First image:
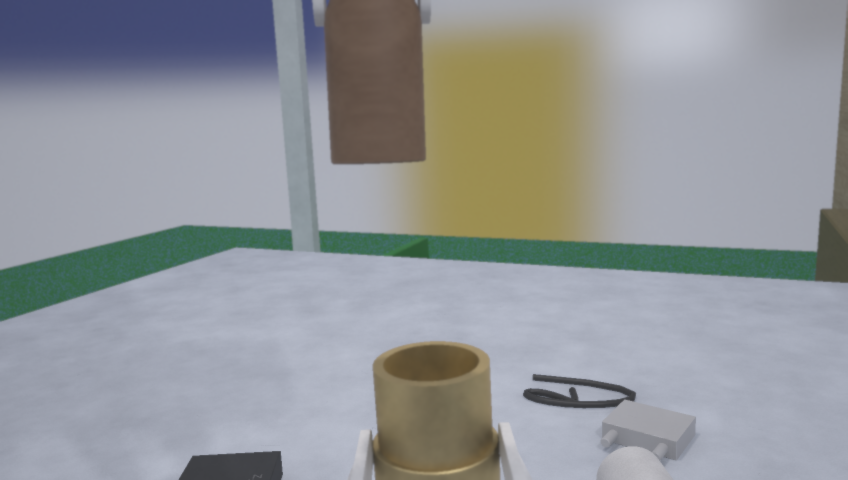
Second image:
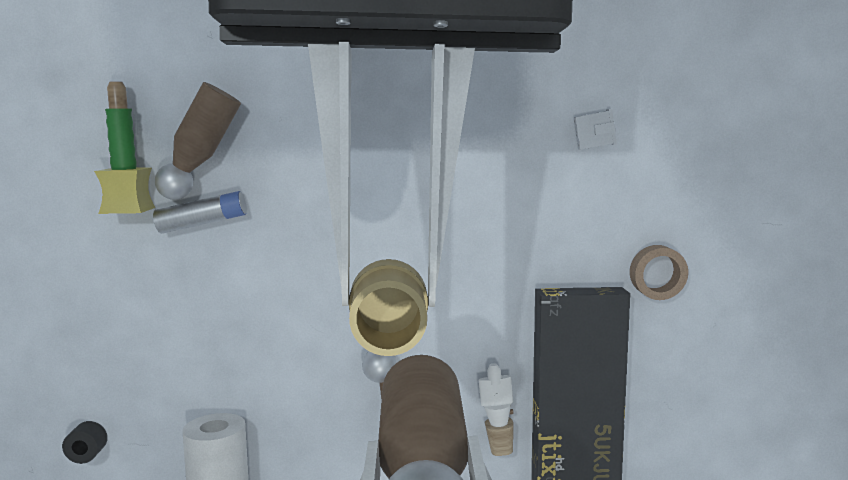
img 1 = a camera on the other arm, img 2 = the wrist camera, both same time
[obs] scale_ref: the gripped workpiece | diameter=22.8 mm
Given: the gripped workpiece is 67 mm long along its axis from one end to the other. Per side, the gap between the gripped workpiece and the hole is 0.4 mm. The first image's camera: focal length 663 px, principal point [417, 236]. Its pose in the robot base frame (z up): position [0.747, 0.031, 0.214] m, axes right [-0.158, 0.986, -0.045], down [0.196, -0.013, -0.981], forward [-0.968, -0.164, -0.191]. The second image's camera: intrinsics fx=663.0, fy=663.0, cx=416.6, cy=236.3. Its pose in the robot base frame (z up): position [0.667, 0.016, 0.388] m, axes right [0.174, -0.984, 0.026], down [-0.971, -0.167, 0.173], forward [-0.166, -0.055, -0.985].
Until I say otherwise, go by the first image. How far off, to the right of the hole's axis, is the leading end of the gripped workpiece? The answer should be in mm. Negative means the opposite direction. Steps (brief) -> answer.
Leading end at [378, 162], hole at [431, 361]
Gap along the axis ≈ 48.5 mm
Pushed straight in, it lands at [391, 353]
Its miss has a component of 38.4 px to the left
Scale that way ≈ 4.01 px/mm
Offset = 38.4 / 4.01 = 9.6 mm
So: -9.6
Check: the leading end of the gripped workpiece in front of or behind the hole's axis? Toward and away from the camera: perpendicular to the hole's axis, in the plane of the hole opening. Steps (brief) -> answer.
The first image: leading end at [378, 162], hole at [431, 361]
The second image: leading end at [420, 389], hole at [388, 318]
Let g be the gap along the axis, d the offset away from the first image's camera, and s the offset to the right in the first image
s ≈ -9.6 mm
In the first image it looks 47.7 mm out along the axis: 0.93 g + 0.37 d + 0.01 s = 47.7
In the second image it looks 20.9 mm out along the axis: 0.29 g + 0.96 d + 0.03 s = 20.9
Solving: g = 48.4 mm, d = 7.4 mm
So: behind
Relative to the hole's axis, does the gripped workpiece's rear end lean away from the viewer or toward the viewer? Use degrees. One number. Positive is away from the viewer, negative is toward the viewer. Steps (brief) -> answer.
Leading end at [378, 162]
30 mm back along its center line: [373, 33]
If it were straight, that would be at [369, 33]
The difference has a component of 0.8 px away from the viewer
At about 0.49 px/mm, that's 0.8 / 0.49 = 1.6 mm
Its rear end leans asin(1.6 / 30) = 3° that way, so its leading end points toward the viewer
So: +3
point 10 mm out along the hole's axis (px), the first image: [428, 322]
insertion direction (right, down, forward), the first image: [0.06, 0.98, 0.19]
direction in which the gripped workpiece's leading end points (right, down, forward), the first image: [0.03, 0.99, 0.14]
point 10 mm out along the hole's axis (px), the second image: [388, 327]
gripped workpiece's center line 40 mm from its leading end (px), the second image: [424, 465]
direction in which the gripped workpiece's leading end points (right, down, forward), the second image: [-0.01, -0.23, 0.97]
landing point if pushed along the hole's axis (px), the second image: [414, 337]
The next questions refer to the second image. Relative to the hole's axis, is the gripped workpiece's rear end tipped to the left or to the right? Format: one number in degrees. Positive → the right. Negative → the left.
-2
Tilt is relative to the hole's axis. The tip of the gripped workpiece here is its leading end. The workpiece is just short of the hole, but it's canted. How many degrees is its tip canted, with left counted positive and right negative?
-2°
